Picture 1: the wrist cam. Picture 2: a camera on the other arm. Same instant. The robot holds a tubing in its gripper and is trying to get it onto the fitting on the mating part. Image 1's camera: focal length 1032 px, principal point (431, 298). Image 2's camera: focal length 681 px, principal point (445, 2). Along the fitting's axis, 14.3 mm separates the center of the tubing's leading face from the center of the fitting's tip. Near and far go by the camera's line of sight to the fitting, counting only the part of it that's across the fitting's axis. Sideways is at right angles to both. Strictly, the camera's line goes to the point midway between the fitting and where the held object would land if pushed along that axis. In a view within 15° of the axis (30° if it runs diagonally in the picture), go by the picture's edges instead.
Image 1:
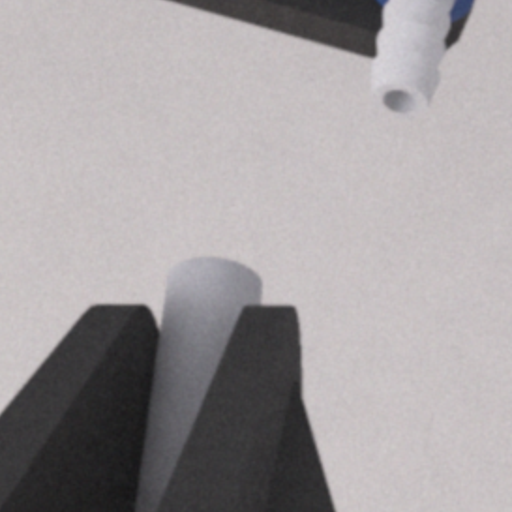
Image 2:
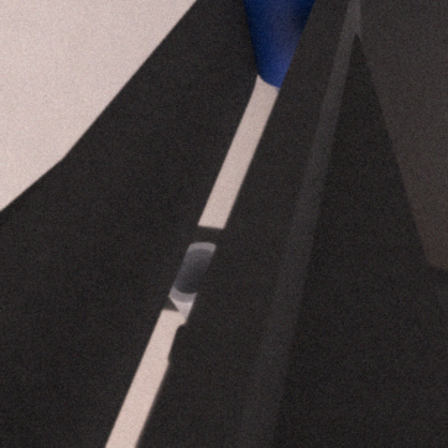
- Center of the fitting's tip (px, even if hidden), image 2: (305, 132)
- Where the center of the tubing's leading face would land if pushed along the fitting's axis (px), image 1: (246, 170)
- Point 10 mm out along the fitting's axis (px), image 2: (311, 171)
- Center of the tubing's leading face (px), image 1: (215, 279)
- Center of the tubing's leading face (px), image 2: (195, 270)
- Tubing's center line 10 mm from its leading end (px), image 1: (206, 364)
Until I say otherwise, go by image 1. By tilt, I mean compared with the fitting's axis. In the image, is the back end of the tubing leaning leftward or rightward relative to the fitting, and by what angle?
Rightward, 8°
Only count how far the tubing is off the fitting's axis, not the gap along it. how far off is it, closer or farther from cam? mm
farther, 19 mm
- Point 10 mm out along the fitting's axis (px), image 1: (383, 184)
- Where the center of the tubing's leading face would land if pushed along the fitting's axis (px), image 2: (175, 216)
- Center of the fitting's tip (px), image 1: (400, 101)
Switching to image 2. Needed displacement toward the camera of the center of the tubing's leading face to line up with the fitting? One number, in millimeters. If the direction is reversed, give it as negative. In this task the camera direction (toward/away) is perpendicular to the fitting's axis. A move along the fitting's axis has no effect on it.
-9
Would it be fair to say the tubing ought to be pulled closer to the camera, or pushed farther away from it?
pushed
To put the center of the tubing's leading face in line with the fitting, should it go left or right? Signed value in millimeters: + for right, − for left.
22
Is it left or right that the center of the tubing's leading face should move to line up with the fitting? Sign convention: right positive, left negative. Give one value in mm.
22
